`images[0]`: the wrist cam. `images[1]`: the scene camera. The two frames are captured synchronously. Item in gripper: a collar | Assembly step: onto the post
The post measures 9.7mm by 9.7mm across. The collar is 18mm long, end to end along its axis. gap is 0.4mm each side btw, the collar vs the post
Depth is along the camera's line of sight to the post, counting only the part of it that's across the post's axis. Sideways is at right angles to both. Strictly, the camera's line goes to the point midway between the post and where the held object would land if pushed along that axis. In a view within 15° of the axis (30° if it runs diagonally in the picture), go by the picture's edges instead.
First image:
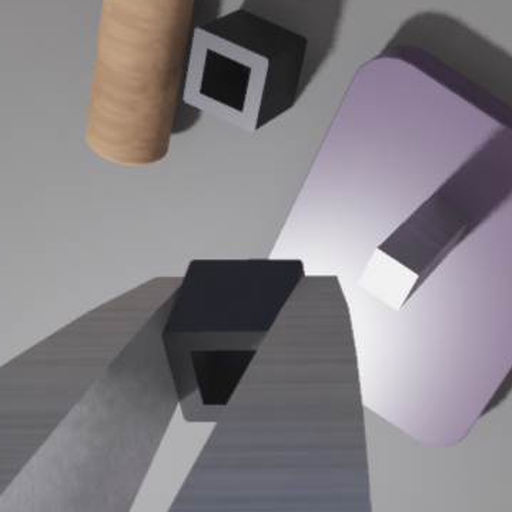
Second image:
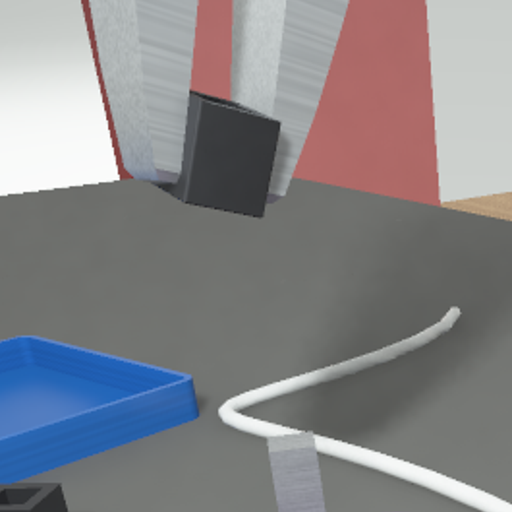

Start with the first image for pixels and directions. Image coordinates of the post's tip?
(387, 280)

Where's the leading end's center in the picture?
(255, 303)

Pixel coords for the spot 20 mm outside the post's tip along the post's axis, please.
(342, 326)

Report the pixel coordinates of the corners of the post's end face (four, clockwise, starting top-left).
(376, 248), (418, 275), (397, 311), (357, 284)

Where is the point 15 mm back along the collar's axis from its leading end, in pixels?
(236, 366)

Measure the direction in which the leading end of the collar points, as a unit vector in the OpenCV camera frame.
[0.00, -0.62, 0.79]

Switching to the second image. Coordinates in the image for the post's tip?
(291, 441)

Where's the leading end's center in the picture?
(204, 199)

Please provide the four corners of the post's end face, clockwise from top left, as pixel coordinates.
(267, 437), (312, 431), (316, 446), (268, 452)

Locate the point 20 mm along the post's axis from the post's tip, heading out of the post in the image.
(276, 344)

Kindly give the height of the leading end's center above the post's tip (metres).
0.0456 m

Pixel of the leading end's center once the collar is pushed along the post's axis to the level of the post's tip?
(244, 425)

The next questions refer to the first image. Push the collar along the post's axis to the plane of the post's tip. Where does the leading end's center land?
(375, 196)

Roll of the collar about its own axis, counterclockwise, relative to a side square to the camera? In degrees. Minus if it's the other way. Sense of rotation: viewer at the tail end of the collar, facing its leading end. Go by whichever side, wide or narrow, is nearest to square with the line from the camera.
21.5

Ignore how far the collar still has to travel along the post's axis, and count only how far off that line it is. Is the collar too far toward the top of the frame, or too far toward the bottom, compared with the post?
Too far toward the top

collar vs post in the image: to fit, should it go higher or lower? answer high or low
low

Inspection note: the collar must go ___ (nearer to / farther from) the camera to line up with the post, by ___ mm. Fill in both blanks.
Farther from, 11.6 mm

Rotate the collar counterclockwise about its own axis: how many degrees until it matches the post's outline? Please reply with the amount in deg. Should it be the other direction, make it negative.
-28.2

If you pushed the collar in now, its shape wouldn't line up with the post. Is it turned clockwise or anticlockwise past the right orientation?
It's turned anticlockwise past it.

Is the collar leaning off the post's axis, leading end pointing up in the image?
yes

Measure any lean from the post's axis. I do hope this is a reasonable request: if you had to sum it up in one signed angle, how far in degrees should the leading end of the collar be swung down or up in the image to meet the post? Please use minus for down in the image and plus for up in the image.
-20.1°

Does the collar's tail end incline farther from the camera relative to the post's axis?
no

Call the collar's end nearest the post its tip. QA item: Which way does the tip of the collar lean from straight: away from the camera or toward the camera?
The tip leans 4.5° away from the camera.
